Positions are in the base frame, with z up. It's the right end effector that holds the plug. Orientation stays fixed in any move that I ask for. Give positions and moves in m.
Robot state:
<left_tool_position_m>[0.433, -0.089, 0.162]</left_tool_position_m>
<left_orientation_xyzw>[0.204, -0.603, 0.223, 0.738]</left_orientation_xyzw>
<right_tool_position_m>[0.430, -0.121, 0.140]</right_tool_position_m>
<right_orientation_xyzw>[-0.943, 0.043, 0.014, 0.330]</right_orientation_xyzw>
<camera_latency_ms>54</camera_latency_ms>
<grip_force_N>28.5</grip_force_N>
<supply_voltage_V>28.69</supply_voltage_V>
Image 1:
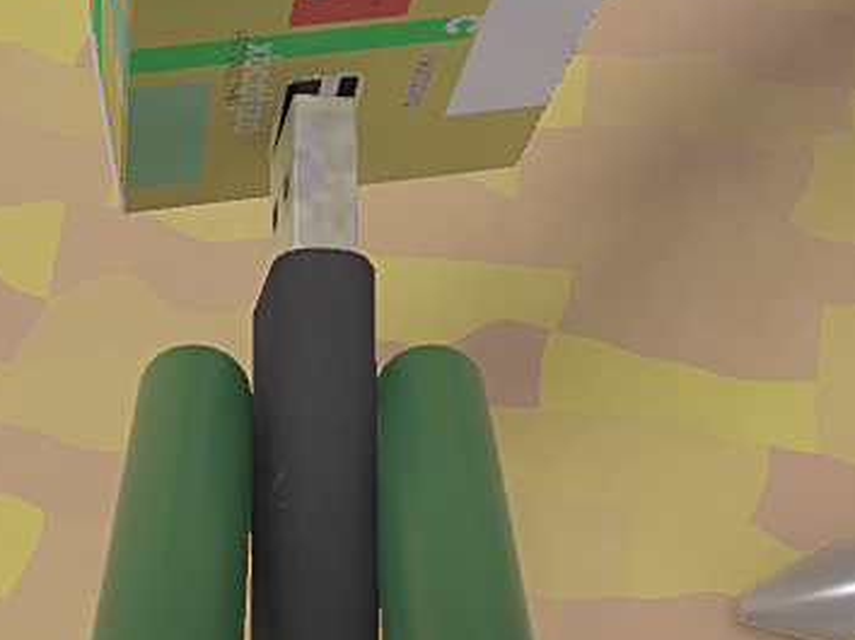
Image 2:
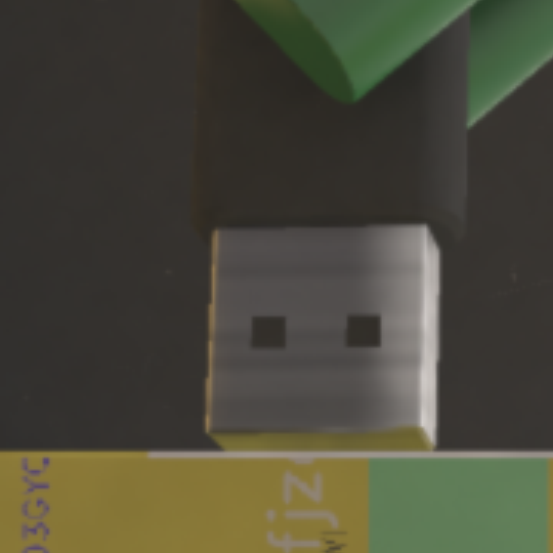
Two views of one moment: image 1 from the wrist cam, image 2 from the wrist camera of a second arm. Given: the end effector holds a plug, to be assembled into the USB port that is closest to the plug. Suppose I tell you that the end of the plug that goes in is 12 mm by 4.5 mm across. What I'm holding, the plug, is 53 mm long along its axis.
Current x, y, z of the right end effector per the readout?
[0.430, -0.121, 0.140]
